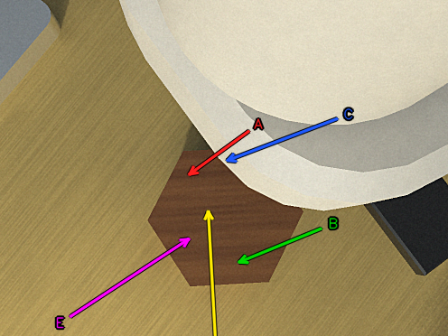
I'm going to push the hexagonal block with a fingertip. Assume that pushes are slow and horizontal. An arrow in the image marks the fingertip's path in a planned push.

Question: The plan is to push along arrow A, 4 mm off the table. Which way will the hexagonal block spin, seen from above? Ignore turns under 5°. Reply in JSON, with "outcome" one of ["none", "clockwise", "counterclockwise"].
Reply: {"outcome": "counterclockwise"}
